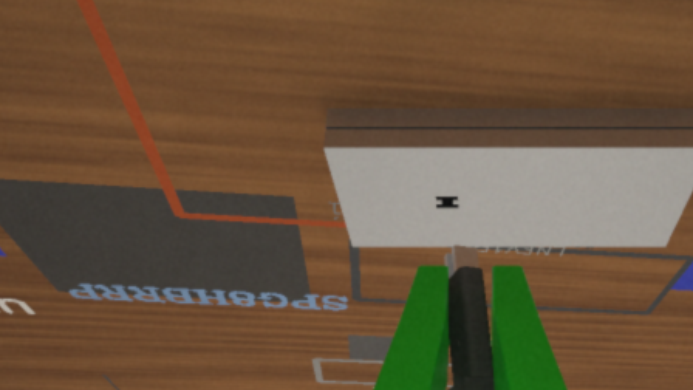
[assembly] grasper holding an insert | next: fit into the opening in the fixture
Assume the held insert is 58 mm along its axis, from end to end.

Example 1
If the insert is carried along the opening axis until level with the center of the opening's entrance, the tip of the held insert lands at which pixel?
x=461, y=131
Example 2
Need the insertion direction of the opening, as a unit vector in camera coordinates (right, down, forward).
[0.00, -0.91, 0.41]
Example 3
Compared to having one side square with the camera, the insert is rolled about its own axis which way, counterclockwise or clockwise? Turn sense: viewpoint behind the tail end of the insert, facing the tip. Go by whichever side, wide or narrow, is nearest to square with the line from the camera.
clockwise
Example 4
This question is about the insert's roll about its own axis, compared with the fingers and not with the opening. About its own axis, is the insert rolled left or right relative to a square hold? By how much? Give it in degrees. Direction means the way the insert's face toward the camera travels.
Unclear from this view: somewhere between 9 degrees right and 38 degrees right. I'd look again from closer, or from another side.
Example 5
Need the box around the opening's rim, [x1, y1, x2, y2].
[436, 196, 457, 208]
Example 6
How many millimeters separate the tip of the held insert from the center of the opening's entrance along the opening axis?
28.3 mm
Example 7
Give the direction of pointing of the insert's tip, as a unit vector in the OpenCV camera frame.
[-0.10, -0.91, 0.41]
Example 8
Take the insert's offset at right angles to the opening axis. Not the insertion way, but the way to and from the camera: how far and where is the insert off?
28.0 mm too close to the camera
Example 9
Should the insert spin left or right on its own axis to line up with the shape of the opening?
left
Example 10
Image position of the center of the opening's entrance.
x=447, y=202
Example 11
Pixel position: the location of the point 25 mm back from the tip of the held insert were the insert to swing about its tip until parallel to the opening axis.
x=459, y=375
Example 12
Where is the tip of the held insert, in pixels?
x=460, y=251
